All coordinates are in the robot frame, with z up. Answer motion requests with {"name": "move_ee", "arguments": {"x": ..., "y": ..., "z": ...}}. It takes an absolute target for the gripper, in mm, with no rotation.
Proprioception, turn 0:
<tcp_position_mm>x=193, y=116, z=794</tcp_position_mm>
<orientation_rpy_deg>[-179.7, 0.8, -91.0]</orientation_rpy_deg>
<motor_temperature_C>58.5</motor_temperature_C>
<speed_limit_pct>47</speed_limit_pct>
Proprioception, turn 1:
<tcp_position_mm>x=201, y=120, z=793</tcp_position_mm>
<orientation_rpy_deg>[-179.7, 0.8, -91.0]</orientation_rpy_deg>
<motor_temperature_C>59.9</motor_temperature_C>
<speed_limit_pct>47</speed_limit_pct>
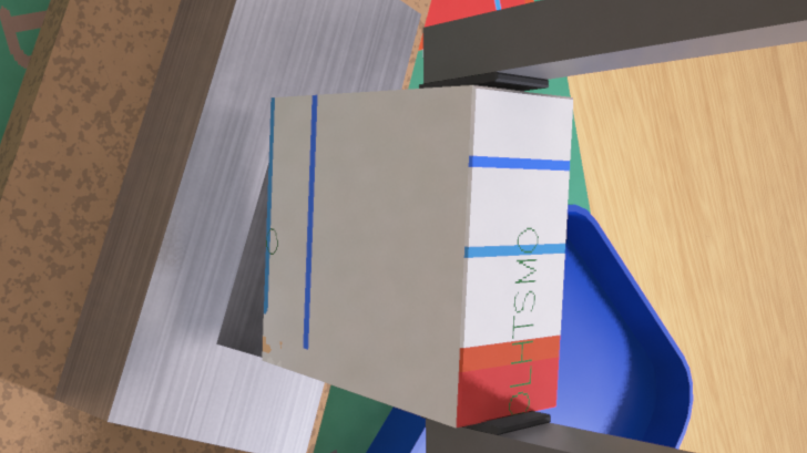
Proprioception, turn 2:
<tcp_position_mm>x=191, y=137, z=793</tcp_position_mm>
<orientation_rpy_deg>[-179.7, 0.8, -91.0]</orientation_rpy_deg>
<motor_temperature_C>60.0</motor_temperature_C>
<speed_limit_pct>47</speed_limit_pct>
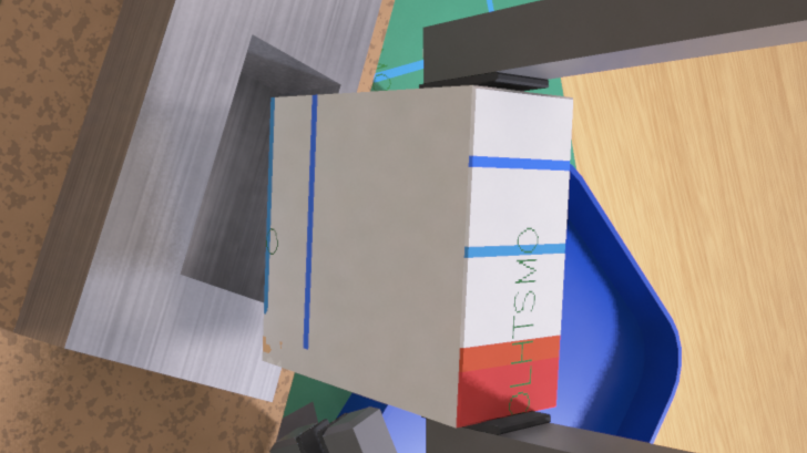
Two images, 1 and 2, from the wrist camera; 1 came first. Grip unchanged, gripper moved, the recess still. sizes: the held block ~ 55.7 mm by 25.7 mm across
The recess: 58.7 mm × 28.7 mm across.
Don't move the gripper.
{"name": "move_ee", "arguments": {"x": 191, "y": 137, "z": 793}}
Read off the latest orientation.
[-179.7, 0.8, -91.0]
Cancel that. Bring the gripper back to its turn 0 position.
{"name": "move_ee", "arguments": {"x": 193, "y": 116, "z": 794}}
